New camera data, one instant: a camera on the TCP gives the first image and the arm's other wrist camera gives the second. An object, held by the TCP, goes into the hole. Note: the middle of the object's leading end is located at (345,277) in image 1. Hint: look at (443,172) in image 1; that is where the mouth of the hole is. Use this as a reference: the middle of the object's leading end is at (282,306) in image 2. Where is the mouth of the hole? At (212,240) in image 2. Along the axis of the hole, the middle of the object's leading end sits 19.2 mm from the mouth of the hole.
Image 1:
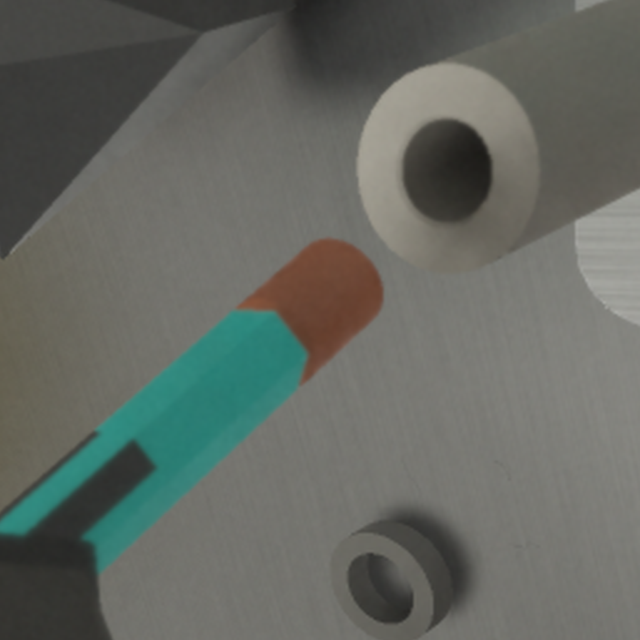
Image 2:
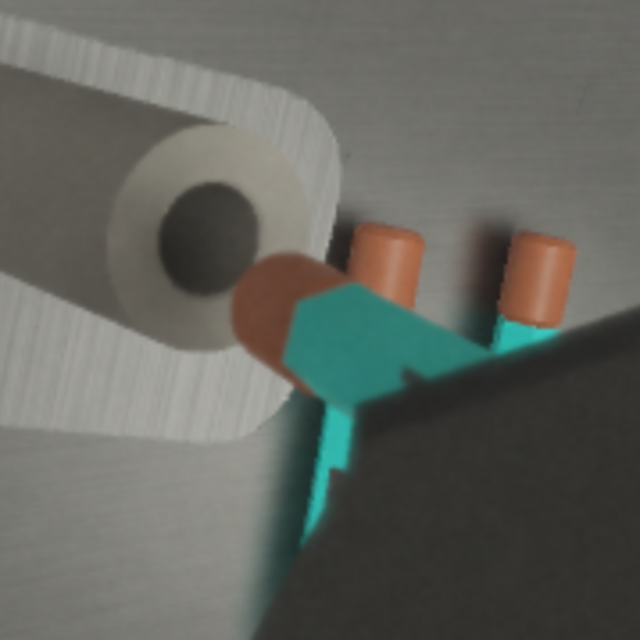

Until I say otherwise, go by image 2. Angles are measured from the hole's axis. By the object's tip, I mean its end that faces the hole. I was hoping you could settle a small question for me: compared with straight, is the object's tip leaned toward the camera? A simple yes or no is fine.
No
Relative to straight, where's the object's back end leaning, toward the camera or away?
It's leaning toward the camera.
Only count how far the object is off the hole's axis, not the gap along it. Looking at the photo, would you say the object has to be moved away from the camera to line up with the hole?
Yes
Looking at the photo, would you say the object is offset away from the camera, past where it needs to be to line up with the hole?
No
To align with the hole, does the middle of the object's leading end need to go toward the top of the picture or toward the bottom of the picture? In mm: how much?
Up, 3 mm
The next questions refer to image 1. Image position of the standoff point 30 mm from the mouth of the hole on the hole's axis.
(241,259)
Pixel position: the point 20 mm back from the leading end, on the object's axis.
(214,395)
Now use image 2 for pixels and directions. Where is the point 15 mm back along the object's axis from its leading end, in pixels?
(352,349)
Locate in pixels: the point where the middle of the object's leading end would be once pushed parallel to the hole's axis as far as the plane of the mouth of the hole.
(159,259)
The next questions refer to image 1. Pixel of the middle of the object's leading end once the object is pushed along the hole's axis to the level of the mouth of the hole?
(467,220)
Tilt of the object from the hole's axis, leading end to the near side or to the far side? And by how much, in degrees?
Near side, 3°
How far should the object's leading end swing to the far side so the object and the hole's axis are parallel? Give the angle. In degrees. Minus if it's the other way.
3
